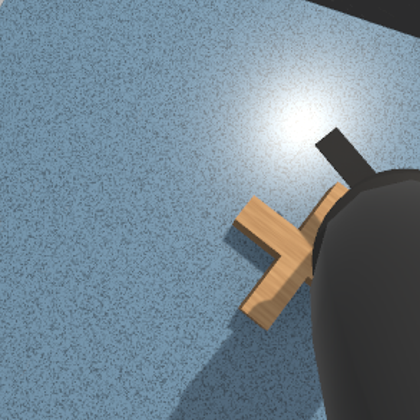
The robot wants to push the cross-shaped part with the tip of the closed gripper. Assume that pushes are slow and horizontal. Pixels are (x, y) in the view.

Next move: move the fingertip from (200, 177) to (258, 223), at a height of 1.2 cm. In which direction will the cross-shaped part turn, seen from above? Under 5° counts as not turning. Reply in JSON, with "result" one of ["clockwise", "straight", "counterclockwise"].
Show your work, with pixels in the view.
In the view, it goes mostly right.
The center of mass is at (299, 255).
The push's line passes through the center of mass.
Pushing right, through the center of mass, slides it with almost no turn.
Answer: {"result": "straight"}
